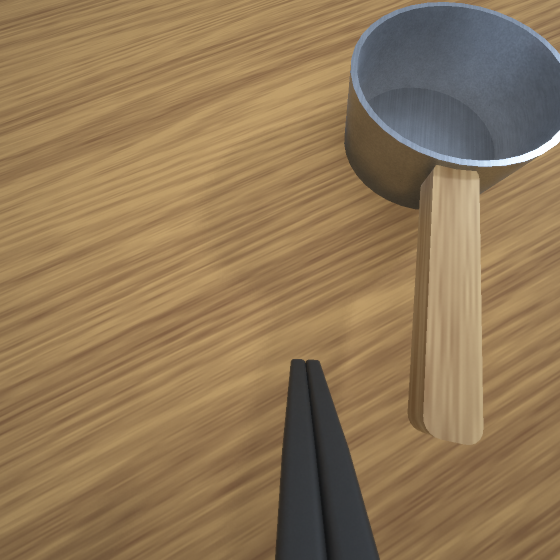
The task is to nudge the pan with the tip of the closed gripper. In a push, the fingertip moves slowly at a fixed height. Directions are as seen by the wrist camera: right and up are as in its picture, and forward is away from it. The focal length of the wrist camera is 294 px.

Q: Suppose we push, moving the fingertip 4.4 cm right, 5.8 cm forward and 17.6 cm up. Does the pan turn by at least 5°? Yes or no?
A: Yes

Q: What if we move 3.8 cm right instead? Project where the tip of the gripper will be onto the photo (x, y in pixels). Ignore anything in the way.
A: [399, 364]

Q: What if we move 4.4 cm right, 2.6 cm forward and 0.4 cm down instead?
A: [391, 358]

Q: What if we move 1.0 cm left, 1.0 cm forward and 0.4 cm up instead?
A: [278, 348]

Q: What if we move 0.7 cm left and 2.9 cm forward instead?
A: [285, 347]
